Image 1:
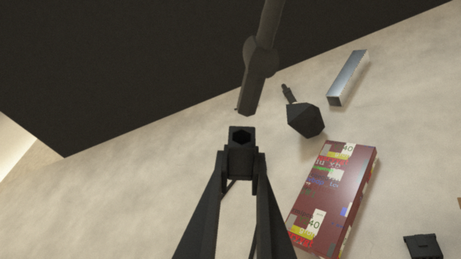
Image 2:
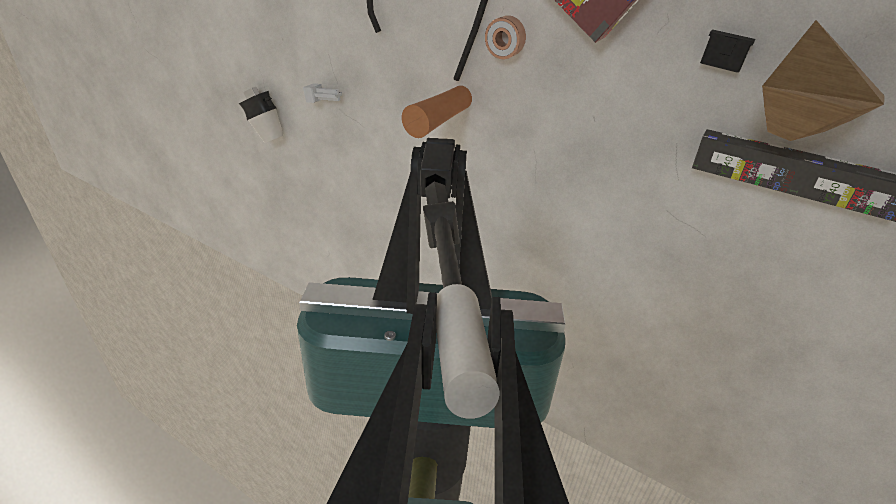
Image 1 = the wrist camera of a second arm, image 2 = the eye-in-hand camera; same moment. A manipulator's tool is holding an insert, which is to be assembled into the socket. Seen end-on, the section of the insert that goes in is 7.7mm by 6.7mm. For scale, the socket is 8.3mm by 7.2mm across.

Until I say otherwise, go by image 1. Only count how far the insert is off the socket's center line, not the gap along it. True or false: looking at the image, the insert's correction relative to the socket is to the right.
False

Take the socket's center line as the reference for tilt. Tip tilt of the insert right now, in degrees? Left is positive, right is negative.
+9°

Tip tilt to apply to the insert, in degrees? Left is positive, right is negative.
-9°

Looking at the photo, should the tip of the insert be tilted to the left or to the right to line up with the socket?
To the right.

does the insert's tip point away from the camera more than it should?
no

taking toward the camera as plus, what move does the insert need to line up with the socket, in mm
+4 mm

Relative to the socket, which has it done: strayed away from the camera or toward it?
away

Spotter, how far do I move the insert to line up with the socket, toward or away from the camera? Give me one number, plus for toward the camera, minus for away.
+4 mm

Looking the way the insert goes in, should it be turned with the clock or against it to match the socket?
With it

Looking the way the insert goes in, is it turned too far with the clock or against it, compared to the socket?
Against it
